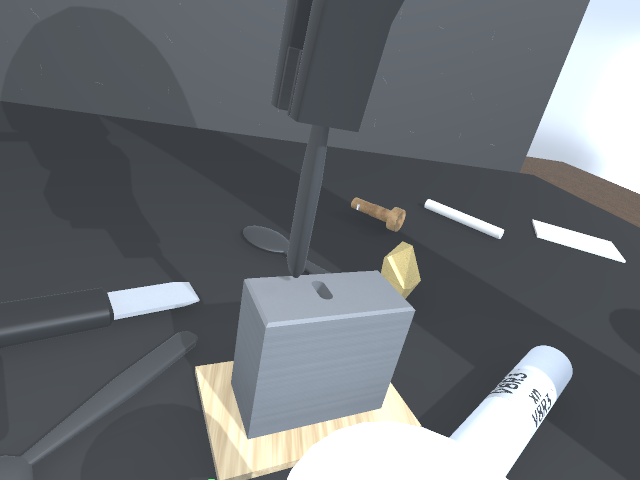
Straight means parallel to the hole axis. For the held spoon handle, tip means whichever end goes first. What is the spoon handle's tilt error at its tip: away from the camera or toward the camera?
The tip is off by 5.1° away from the camera.
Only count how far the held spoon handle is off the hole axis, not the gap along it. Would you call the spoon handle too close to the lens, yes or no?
No
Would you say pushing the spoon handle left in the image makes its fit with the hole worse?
Yes
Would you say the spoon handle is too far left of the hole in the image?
Yes
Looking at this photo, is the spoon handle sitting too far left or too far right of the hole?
It's sitting too far left.
